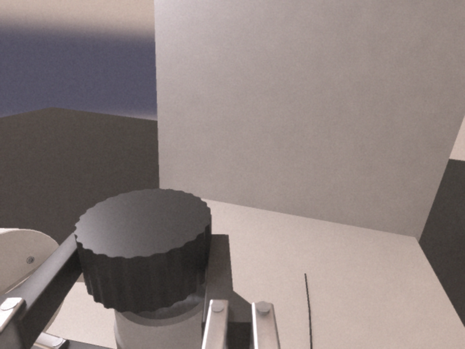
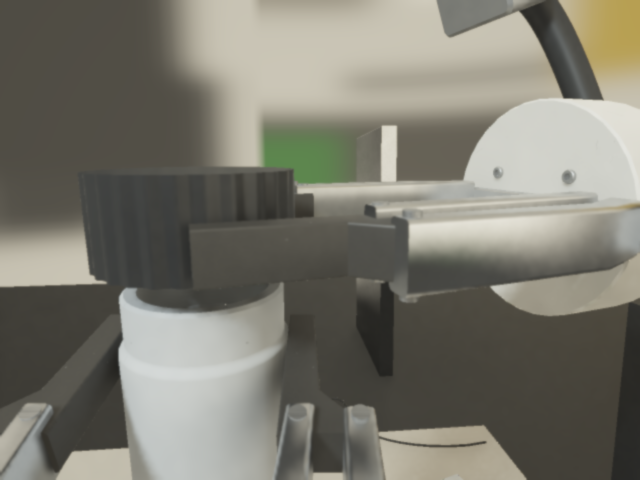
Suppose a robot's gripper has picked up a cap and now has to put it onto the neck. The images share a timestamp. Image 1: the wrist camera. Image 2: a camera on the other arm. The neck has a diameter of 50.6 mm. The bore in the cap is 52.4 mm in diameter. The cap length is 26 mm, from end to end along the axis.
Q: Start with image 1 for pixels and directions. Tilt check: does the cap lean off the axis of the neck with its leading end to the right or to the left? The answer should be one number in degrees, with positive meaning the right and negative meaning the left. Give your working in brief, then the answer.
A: Leading end at (151, 264)
20 mm back along its center line: (147, 228)
If it were straight, that would be at (147, 228)
The difference has a component of 0.5 px to the right
At about 2.29 px/mm, that's 0.5 / 2.29 = 0.2 mm
Its tail end leans asin(0.2 / 20) = 1° that way, so its leading end points to the left
Answer: -1
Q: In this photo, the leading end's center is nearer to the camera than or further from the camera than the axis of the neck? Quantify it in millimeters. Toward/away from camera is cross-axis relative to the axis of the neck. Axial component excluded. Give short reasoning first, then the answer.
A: Image 1: leading end at (151, 264), neck at (167, 284)
Image 2: leading end at (199, 258), neck at (205, 284)
Let g be the gap along the axis, d the offset away from image 1's camera, and s the offset to the right in image 1
s ≈ -6.2 mm
In image 1 it looks 10.3 mm out along the axis: 0.75 g + 0.67 d + 0.02 s = 10.3
In image 2 it looks 7.9 mm out along the axis: 0.95 g - 0.1 d + 0.29 s = 7.9
Solving: g = 10.6 mm, d = 3.7 mm
Answer: 3.7 mm further
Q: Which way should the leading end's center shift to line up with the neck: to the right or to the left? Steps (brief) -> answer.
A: Leading end at (151, 264), neck at (167, 284)
Gap along the axis ≈ 10.7 mm
Pushed straight on, it lands at (153, 281)
Its miss has a component of 13.2 px to the left
Scale that way ≈ 2.12 px/mm
Offset = 13.2 / 2.12 = 6.2 mm
Answer: Right
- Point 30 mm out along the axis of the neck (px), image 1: (162, 231)
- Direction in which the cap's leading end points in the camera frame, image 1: [-0.02, 0.93, 0.37]
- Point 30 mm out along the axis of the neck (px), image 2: (199, 191)
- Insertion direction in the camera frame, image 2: [0.00, 0.98, 0.20]
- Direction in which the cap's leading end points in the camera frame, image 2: [0.00, 0.98, 0.20]
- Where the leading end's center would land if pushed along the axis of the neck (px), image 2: (201, 291)
